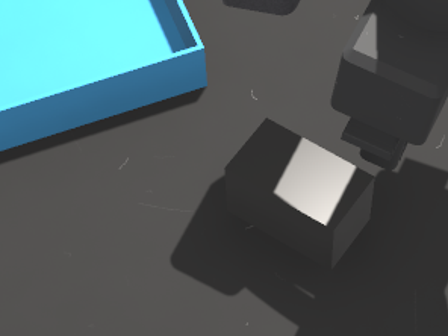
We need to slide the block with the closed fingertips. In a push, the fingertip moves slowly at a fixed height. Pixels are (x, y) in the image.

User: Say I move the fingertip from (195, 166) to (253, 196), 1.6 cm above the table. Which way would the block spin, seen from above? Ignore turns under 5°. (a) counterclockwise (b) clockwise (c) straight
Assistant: a
